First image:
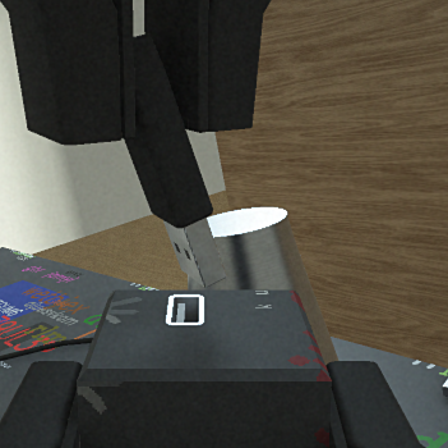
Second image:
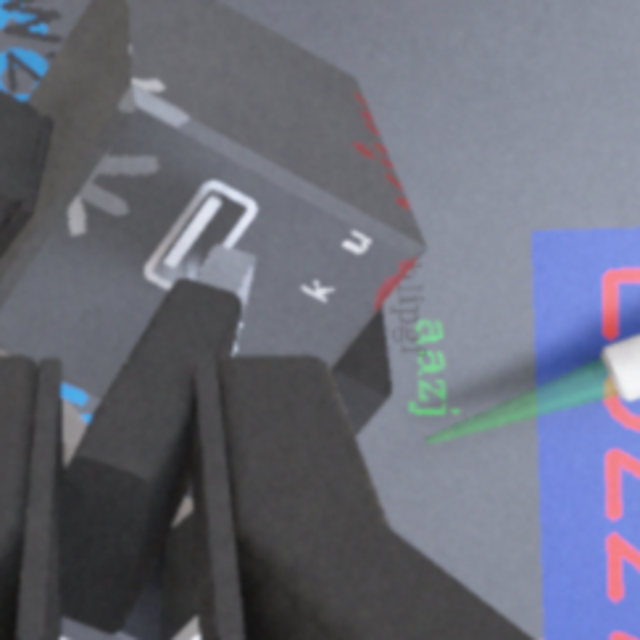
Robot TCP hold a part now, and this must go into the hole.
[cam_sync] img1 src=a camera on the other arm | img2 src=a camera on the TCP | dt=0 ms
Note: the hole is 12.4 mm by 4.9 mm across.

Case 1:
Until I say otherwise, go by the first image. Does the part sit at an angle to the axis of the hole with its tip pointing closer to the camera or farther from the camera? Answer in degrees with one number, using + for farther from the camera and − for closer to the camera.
+4
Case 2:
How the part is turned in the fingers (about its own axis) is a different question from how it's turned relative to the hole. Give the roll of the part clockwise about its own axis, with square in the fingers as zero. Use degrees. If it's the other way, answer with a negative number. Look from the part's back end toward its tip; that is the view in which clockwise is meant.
+10
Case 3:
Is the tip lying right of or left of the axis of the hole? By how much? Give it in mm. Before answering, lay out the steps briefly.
Tip at (203, 273), hole at (185, 309)
Gap along the axis ≈ 7.3 mm
Pushed straight in, it lands at (203, 312)
Its miss has a component of 18.0 px right
Scale that way ≈ 5.47 px/mm
Offset = 18.0 / 5.47 = 3.3 mm
Final answer: 3.3 mm right
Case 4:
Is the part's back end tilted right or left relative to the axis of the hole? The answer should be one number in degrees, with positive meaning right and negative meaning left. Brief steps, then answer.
Tip at (203, 273)
30 mm back along its center line: (146, 116)
If it were straight, that would be at (203, 105)
The difference has a component of 56.5 px left
At about 5.92 px/mm, that's 56.5 / 5.92 = 9.5 mm
Its back end leans asin(9.5 / 30) = 18° that way, so its tip points right
Final answer: -18
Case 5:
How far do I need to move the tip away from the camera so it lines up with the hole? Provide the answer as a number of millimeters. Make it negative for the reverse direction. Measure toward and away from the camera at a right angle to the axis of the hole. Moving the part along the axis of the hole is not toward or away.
+1.3
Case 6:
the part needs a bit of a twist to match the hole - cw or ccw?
cw
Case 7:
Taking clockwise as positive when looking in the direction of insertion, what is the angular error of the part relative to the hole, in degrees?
-22°
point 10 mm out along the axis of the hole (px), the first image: (185, 257)
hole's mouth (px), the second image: (199, 240)
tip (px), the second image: (224, 299)
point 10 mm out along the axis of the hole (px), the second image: (206, 290)
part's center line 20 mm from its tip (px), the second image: (174, 395)
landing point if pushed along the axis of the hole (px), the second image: (219, 262)
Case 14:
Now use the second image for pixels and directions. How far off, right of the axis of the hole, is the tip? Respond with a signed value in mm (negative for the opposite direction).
+1.8
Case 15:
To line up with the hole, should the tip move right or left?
left
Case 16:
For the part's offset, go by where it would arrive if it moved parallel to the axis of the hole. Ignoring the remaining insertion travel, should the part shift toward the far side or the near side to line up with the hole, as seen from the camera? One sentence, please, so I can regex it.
It should shift toward the near side.
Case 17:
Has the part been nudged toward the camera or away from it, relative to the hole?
Away from it
